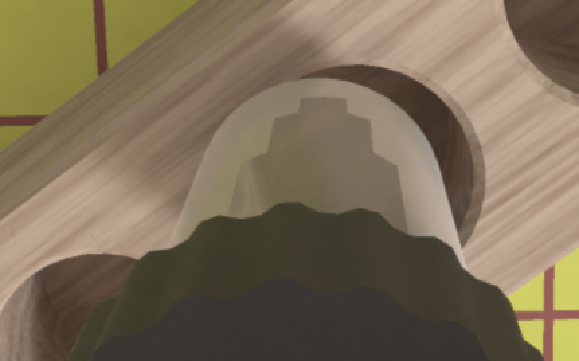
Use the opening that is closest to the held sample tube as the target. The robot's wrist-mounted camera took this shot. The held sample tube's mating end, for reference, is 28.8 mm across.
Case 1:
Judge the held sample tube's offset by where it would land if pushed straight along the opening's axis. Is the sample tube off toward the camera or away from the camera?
toward the camera

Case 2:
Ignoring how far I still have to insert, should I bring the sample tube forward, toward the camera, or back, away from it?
I should bring it back.

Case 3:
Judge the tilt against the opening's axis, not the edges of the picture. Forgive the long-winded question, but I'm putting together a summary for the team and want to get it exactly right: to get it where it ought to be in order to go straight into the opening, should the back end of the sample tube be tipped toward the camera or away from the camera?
Away

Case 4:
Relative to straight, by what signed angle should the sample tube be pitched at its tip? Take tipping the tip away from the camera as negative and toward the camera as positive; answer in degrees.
+3°

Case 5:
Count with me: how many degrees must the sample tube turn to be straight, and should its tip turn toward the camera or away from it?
3 degrees, toward the camera.

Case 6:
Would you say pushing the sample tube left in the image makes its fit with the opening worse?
Yes

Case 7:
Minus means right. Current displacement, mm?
4.5 mm

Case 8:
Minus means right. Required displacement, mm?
-4.5 mm
